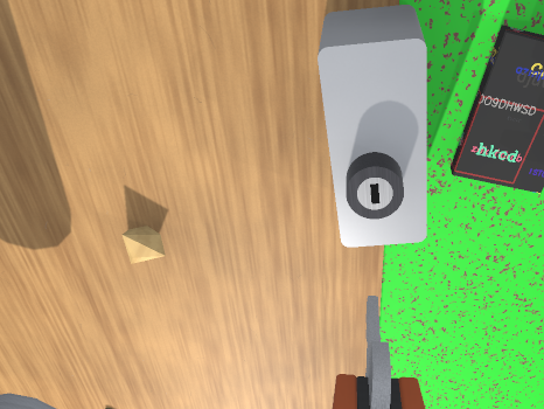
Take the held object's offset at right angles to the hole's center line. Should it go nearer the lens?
No
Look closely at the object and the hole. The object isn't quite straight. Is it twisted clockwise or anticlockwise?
clockwise
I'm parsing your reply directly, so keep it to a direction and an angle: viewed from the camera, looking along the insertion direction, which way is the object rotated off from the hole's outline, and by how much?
clockwise 10°
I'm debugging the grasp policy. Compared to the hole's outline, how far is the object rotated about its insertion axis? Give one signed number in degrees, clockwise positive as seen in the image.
10°
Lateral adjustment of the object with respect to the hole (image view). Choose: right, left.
Right
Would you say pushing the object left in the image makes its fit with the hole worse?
Yes
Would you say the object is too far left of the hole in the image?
Yes
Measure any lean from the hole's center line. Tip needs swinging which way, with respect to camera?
Toward the camera.
